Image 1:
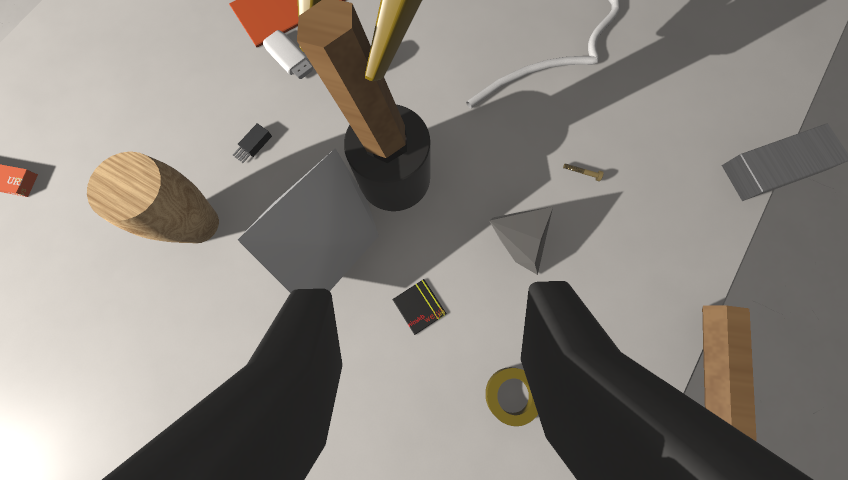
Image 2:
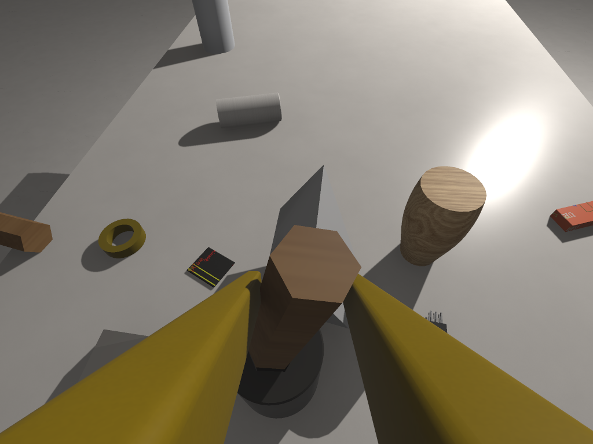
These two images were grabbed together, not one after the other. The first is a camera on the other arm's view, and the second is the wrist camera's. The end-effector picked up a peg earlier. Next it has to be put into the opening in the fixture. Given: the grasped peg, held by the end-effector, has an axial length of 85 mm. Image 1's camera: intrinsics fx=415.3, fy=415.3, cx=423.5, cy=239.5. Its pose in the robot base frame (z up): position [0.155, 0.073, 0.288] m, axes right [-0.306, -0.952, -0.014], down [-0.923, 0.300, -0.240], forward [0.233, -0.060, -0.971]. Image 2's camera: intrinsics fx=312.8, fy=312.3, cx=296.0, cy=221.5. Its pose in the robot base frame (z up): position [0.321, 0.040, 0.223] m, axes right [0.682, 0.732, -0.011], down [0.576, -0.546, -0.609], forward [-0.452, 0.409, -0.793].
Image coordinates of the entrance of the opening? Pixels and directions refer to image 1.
[386, 142]
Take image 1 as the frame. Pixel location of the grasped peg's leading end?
[385, 138]
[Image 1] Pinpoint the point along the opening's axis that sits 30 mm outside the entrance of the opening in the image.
[380, 116]
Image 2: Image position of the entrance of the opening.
[272, 345]
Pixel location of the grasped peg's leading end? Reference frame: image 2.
[271, 342]
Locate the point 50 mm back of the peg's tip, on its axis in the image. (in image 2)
[292, 305]
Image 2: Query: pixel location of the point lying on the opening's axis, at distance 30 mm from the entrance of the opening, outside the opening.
[267, 325]
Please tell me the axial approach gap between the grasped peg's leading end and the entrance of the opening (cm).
0.50 cm
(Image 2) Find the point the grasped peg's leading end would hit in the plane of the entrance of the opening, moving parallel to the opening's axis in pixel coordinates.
[272, 345]
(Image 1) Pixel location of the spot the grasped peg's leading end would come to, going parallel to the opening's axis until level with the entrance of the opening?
[386, 142]
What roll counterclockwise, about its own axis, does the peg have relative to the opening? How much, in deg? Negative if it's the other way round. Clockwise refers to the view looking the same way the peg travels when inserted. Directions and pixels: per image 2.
1
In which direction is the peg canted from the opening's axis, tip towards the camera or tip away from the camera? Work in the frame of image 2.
Away
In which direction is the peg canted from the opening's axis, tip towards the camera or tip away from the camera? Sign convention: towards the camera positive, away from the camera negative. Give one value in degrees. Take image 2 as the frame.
-5
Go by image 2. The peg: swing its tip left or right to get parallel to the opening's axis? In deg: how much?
Right, 12°
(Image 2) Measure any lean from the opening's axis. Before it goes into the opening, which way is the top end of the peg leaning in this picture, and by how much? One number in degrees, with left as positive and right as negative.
-12°
